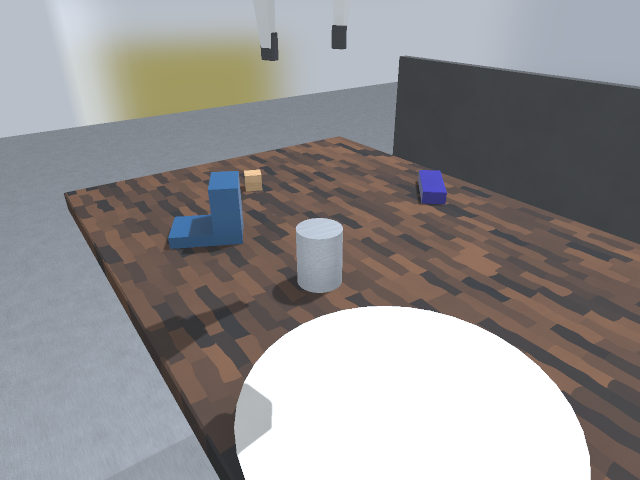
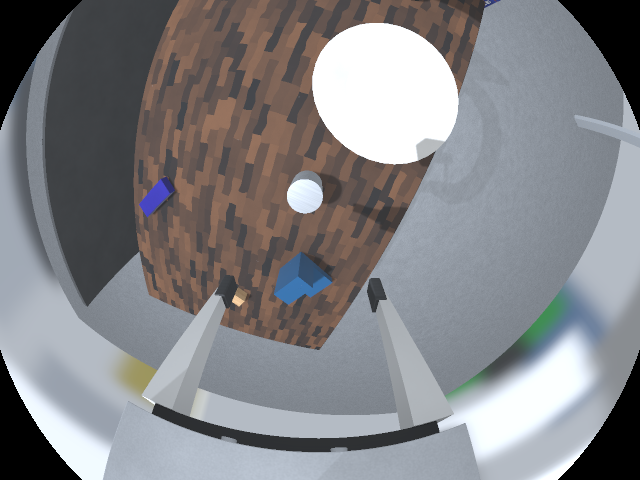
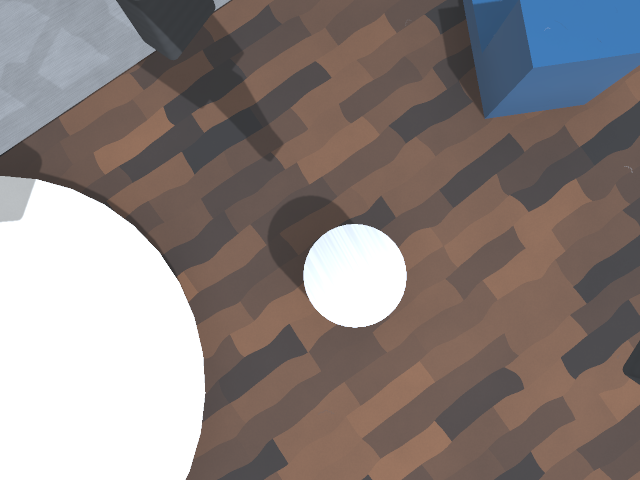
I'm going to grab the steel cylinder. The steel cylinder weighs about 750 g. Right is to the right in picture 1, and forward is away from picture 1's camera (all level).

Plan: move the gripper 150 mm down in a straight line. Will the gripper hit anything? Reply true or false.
false
